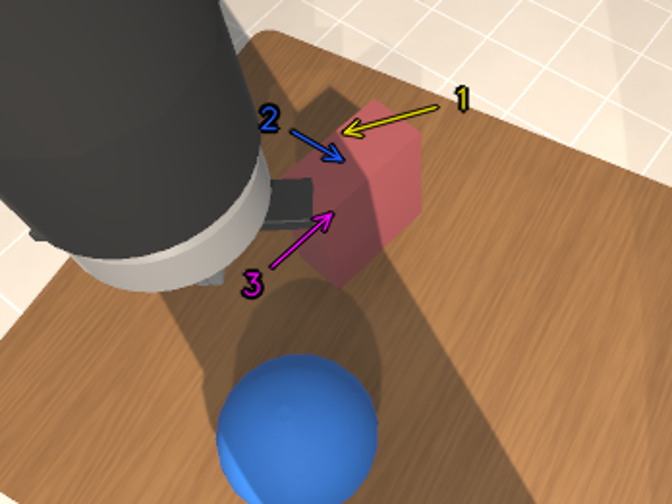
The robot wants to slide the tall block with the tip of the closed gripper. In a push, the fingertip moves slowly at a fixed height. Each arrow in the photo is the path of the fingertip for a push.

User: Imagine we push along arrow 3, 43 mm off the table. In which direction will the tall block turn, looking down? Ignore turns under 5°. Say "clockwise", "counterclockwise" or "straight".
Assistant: straight
